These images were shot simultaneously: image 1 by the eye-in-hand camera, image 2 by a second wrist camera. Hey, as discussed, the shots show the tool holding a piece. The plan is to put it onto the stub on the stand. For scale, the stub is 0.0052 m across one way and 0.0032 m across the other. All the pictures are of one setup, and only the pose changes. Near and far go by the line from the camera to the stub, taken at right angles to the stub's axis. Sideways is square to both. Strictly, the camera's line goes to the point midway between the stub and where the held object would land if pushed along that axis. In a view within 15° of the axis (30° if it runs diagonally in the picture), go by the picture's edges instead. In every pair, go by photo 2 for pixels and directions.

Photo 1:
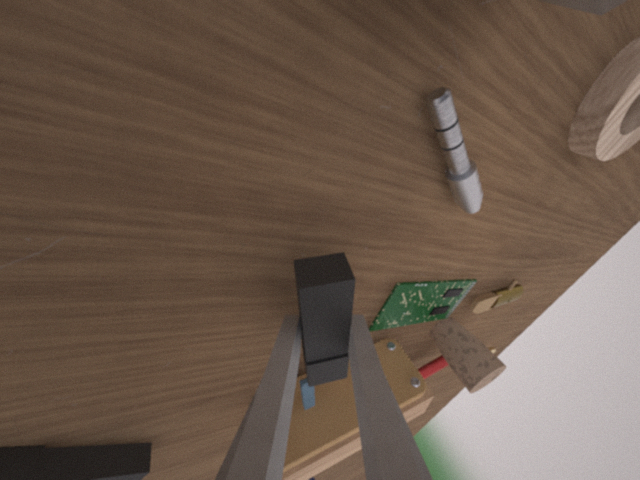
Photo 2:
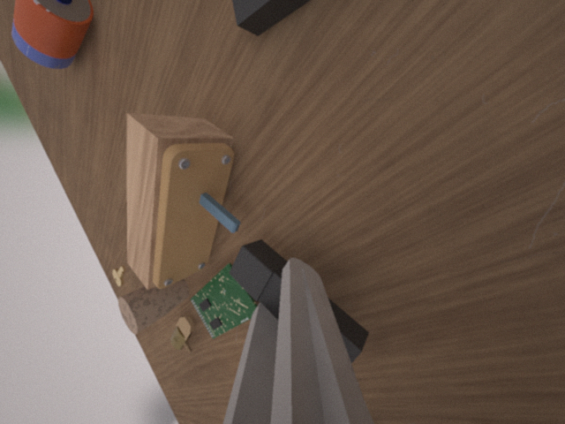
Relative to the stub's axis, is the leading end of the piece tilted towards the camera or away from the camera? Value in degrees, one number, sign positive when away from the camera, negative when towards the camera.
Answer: 0
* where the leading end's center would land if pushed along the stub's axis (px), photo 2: (230, 242)

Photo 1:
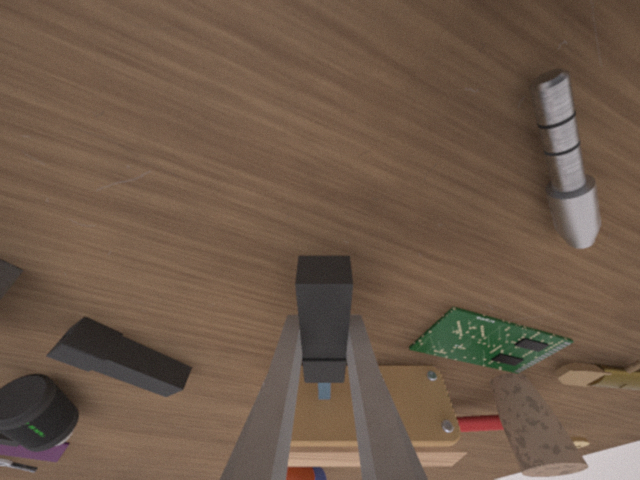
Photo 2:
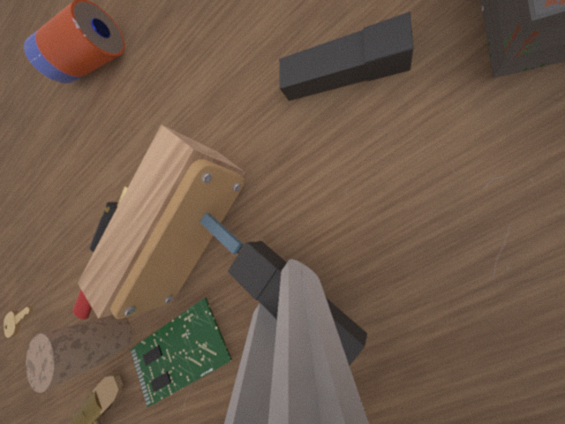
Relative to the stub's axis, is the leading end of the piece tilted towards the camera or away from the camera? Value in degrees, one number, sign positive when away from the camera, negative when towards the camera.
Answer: 0
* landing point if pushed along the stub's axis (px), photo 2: (239, 249)

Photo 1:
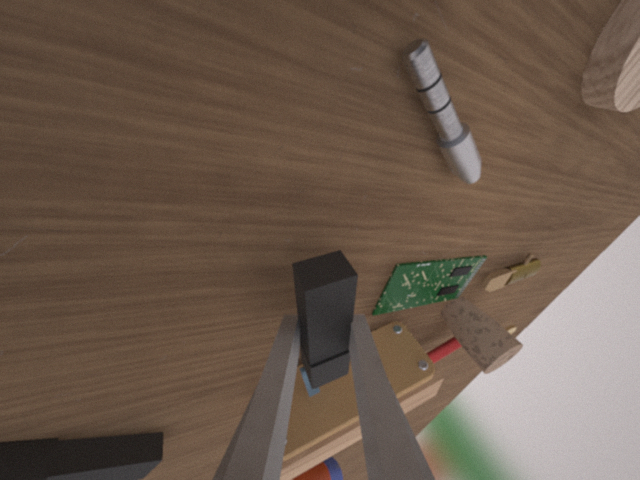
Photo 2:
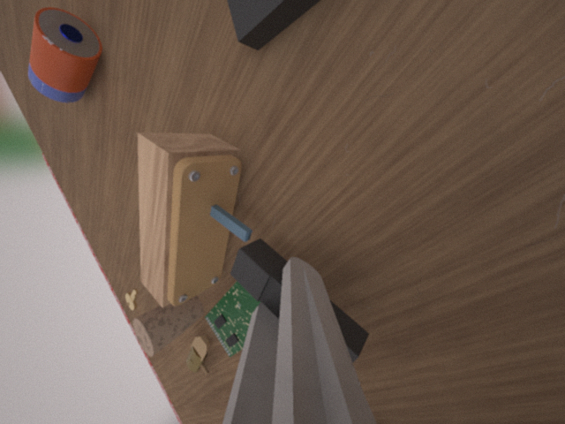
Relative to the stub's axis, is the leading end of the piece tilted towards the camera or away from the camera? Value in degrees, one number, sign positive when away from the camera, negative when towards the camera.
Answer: -4
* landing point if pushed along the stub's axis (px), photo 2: (240, 251)

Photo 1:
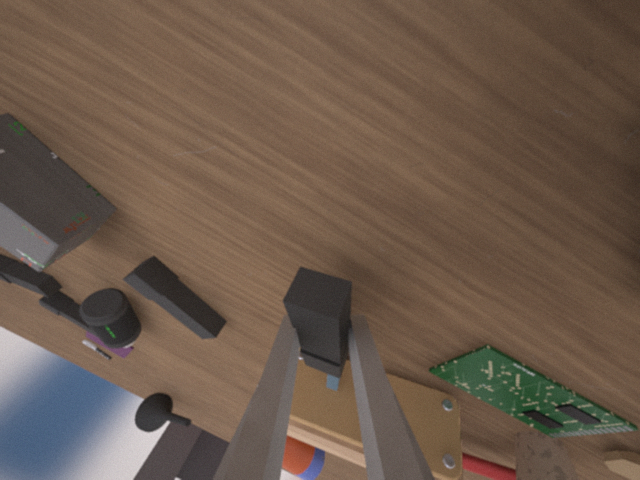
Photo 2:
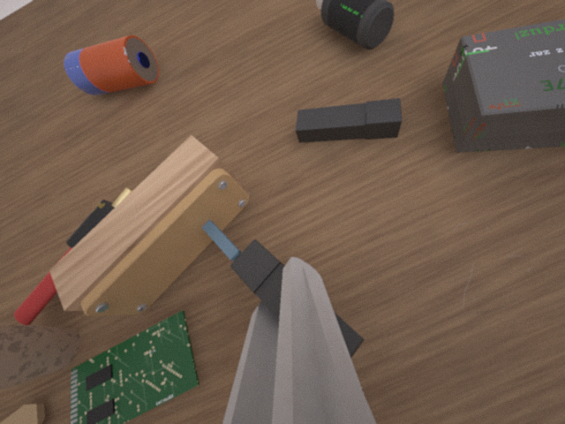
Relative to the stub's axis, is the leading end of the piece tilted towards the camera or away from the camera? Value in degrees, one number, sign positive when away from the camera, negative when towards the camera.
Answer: 9
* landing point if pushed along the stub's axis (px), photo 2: (243, 251)

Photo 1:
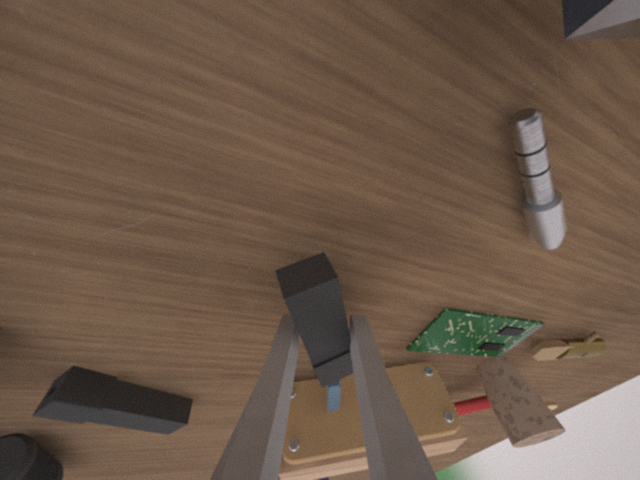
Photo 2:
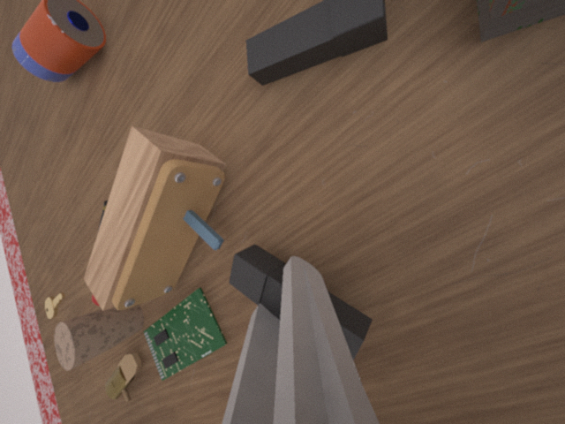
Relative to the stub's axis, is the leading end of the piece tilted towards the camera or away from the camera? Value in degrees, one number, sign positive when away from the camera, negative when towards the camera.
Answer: 6
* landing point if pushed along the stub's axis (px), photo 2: (223, 245)

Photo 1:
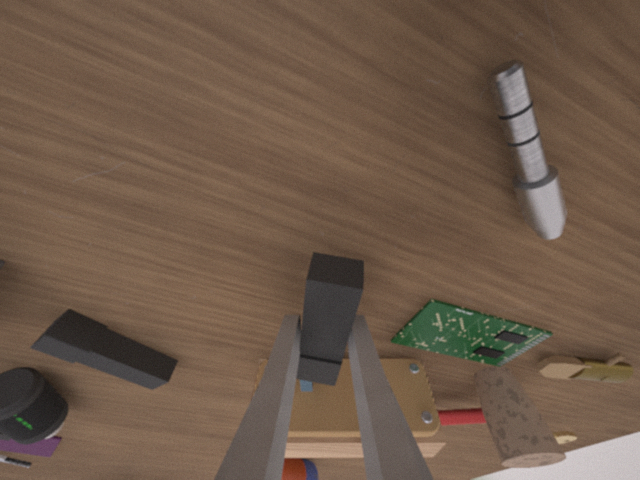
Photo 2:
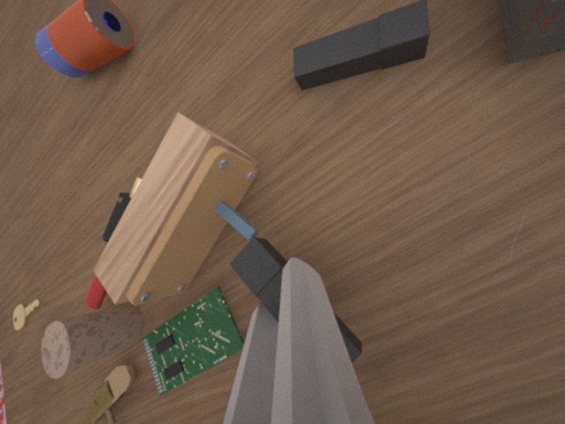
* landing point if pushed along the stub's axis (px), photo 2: (244, 247)
